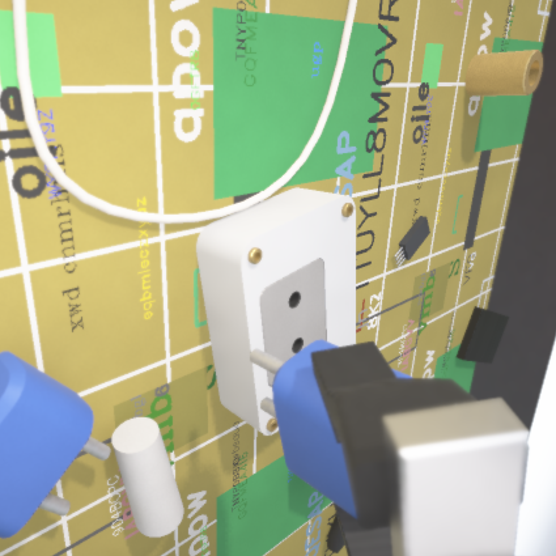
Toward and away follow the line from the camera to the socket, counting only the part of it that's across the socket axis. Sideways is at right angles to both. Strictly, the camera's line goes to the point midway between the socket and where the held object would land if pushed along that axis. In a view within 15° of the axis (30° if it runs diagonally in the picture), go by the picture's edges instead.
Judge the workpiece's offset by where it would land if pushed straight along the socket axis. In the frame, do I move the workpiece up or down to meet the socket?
up

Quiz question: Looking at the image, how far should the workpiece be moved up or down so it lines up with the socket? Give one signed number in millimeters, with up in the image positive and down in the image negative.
+22.0 mm

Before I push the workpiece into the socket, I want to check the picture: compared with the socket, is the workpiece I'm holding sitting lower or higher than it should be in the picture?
lower

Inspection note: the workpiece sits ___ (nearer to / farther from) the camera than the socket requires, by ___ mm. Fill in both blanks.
Nearer to, 19.2 mm

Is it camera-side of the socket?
Yes.

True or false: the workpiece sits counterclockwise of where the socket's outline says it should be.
True.

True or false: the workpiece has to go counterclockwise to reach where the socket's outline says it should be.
False.
